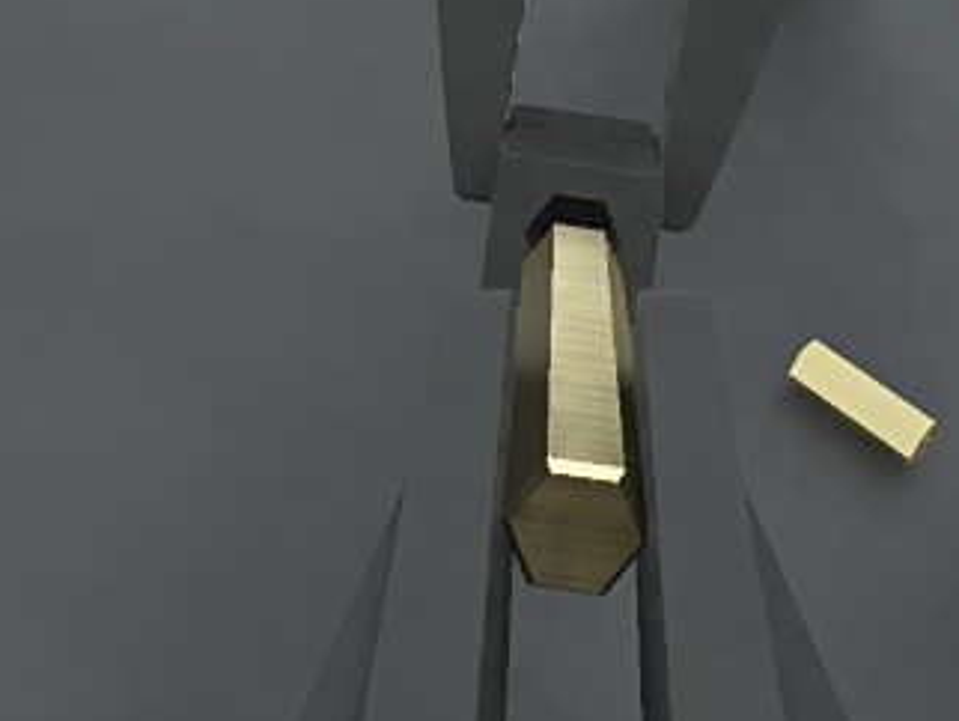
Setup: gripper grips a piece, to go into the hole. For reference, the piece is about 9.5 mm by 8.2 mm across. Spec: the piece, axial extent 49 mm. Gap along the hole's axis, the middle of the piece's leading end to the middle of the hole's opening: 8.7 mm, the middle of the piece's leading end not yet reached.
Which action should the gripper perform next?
It's lined up and straight, so slide it straight in.

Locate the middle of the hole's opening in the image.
(573, 239)

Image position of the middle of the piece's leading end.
(572, 267)

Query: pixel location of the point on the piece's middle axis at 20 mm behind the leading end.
(573, 347)

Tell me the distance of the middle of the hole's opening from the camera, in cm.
14.8 cm

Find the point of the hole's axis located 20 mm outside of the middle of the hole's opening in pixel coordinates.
(572, 309)

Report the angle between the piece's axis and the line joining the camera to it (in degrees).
18

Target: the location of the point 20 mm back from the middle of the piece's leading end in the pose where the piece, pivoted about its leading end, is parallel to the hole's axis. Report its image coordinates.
(572, 347)

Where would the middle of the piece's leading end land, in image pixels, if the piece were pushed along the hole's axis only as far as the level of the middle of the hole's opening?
(573, 239)
